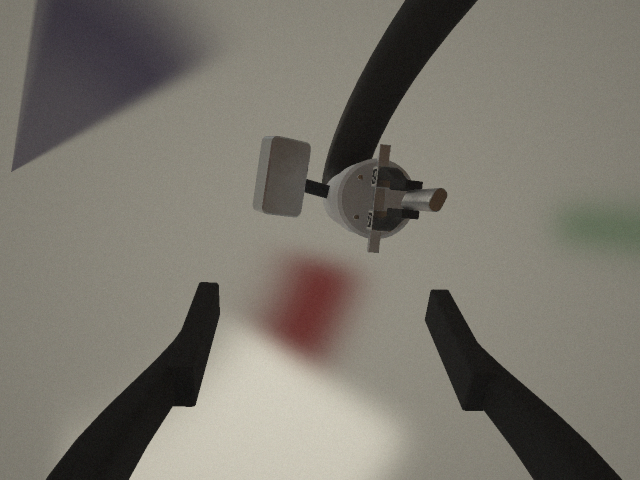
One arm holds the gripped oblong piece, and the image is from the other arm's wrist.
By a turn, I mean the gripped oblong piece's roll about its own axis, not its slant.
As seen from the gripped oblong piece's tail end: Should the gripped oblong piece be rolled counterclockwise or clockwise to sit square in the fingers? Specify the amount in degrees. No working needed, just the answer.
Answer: Clockwise, 21.4°
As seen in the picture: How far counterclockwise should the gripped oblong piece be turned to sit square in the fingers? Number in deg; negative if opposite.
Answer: 21.4
